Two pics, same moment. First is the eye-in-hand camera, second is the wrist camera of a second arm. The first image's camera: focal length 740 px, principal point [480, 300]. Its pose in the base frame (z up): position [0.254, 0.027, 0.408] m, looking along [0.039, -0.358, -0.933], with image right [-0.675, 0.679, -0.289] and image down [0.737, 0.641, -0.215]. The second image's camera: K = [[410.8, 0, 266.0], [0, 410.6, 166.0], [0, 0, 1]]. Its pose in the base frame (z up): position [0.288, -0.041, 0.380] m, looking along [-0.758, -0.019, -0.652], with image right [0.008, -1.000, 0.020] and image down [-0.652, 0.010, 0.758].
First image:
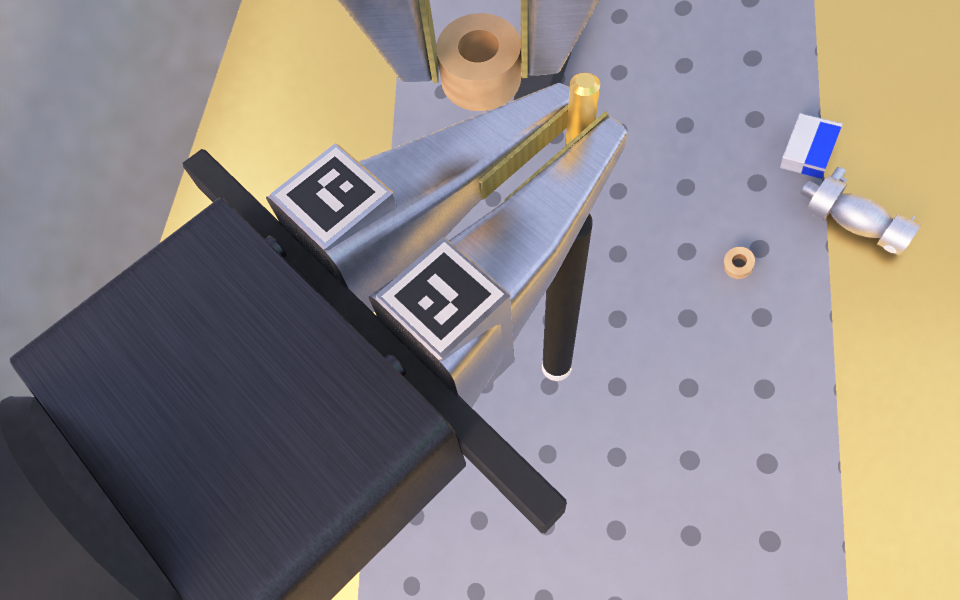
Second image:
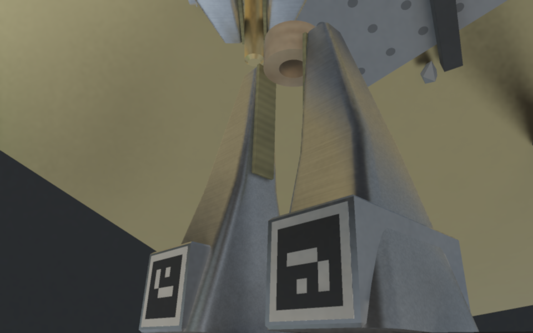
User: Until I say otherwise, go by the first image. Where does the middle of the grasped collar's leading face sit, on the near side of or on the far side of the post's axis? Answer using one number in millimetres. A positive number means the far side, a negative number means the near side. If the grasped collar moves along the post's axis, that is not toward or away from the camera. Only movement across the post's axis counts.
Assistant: -6
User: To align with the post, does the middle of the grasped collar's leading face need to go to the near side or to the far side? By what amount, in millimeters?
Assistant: 6 mm to the far side
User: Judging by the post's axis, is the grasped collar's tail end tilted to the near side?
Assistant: yes
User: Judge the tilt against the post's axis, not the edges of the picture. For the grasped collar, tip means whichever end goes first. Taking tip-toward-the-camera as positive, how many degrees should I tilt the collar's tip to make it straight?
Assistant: 4 degrees
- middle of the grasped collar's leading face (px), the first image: [481, 79]
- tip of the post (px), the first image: [585, 80]
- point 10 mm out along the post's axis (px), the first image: [589, 43]
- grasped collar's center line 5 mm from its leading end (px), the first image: [479, 61]
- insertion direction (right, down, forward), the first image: [0.06, 0.44, 0.90]
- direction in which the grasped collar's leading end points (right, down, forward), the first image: [0.06, 0.38, 0.92]
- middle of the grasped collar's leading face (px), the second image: [293, 41]
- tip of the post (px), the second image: [254, 62]
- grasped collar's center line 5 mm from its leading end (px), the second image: [293, 56]
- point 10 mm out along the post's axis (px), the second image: [254, 90]
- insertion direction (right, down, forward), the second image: [-0.02, -0.93, 0.37]
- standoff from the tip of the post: 7 mm
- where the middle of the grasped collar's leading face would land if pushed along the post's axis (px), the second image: [292, 20]
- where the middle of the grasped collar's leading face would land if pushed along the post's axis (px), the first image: [483, 102]
